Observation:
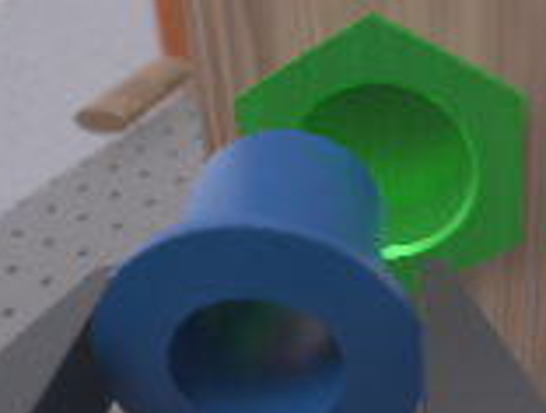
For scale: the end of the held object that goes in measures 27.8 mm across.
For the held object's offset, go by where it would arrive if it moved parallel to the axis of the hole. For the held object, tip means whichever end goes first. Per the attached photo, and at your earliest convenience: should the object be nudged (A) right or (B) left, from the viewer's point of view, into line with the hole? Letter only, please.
A
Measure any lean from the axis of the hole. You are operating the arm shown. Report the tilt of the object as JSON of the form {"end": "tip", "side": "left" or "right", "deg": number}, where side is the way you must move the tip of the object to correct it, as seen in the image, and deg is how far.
{"end": "tip", "side": "right", "deg": 5.5}
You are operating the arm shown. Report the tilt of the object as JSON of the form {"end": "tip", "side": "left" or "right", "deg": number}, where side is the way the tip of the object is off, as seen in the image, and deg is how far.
{"end": "tip", "side": "left", "deg": 5.5}
